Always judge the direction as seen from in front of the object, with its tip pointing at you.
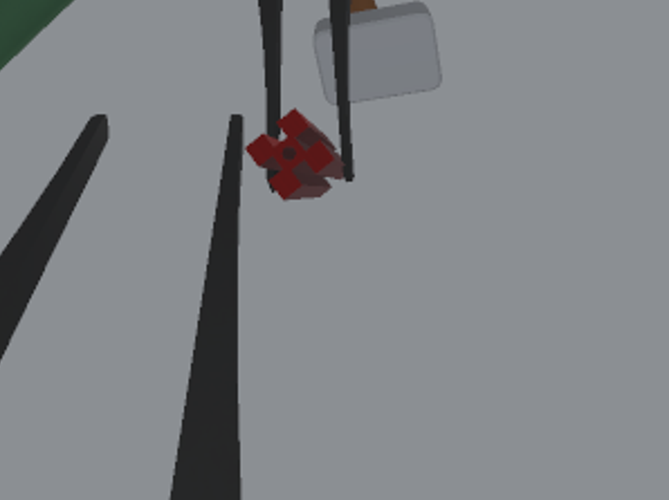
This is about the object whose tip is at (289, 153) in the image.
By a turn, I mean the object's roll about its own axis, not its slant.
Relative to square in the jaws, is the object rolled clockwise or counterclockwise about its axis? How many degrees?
counterclockwise, 30 degrees

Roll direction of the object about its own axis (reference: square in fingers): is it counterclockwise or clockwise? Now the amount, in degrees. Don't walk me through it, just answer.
counterclockwise, 30 degrees
